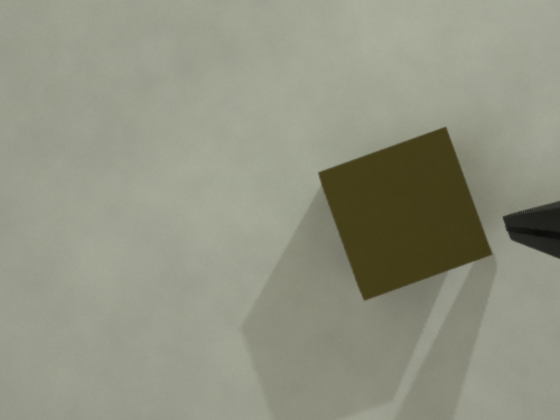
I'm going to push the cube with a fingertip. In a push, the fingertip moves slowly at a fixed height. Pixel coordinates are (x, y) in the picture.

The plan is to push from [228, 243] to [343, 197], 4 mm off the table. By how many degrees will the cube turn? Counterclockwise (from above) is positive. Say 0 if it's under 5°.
-10
